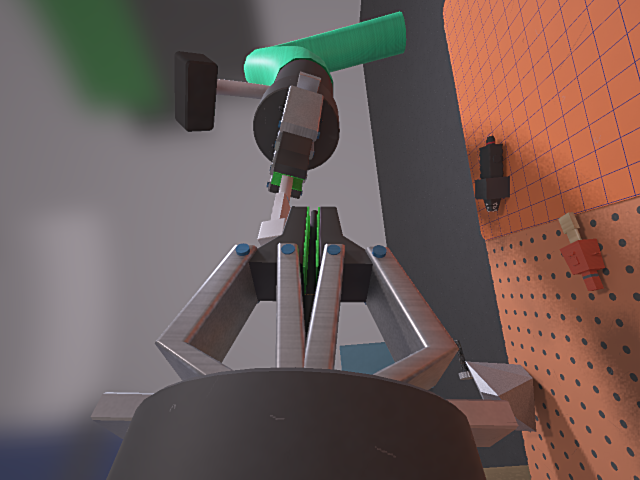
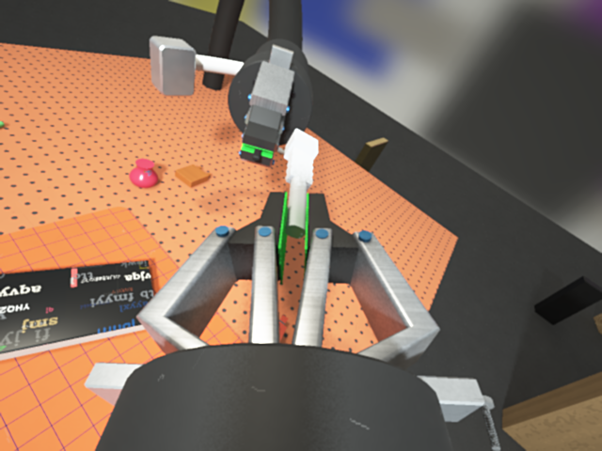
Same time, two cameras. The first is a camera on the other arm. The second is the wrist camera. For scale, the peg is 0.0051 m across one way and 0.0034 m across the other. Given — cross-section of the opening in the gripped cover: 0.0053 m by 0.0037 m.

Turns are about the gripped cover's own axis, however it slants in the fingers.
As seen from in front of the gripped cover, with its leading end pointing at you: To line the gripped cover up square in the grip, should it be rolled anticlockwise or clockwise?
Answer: clockwise

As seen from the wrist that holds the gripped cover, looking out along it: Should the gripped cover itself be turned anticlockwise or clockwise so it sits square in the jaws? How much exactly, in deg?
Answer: anticlockwise, 29°
